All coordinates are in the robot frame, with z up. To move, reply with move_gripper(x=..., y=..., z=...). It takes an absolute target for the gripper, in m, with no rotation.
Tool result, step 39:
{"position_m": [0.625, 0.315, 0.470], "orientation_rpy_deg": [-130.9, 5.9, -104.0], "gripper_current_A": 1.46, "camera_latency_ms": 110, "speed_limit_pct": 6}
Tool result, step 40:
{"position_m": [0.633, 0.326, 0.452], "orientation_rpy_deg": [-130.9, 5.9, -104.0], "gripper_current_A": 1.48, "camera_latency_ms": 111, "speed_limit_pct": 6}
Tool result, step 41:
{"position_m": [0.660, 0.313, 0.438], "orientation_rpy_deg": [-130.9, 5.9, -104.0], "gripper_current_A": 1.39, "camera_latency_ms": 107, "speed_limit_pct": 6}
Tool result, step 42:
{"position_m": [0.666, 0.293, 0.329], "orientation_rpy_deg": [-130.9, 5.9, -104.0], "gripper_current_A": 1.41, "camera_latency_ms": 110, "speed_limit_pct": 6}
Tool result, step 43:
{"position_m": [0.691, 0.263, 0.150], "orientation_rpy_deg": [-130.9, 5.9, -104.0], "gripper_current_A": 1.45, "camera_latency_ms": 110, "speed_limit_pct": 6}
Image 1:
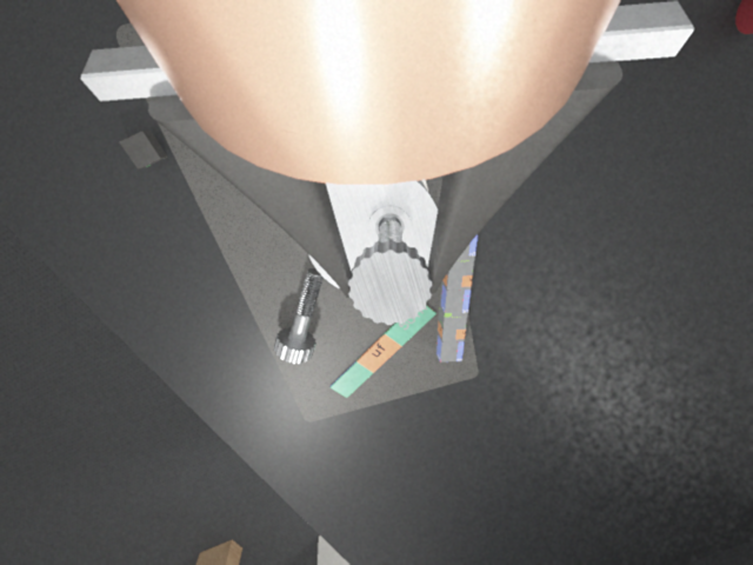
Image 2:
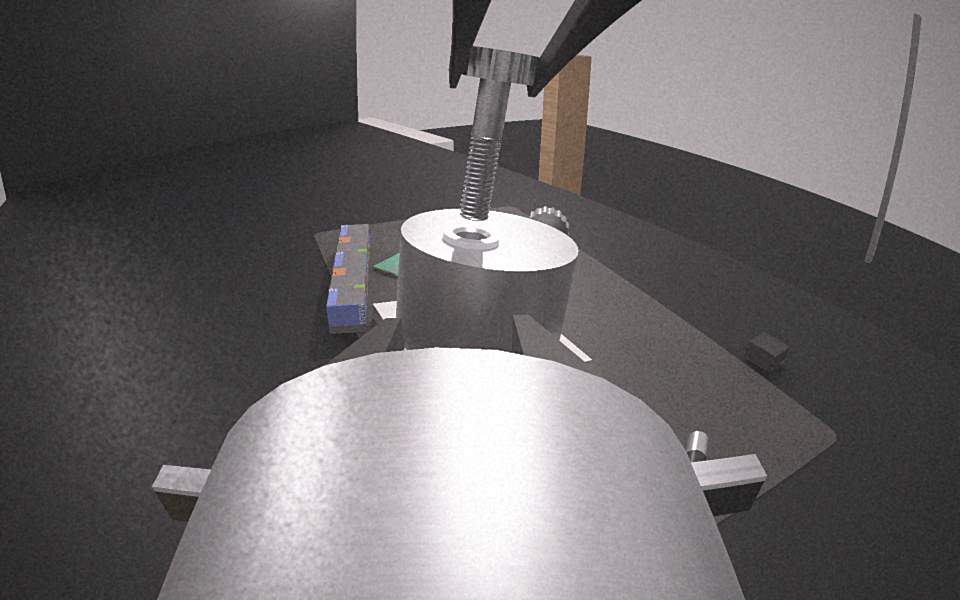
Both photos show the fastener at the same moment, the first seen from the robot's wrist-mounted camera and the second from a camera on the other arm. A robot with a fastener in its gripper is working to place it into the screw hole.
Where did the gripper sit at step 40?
[0.633, 0.326, 0.452]
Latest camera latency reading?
110 ms
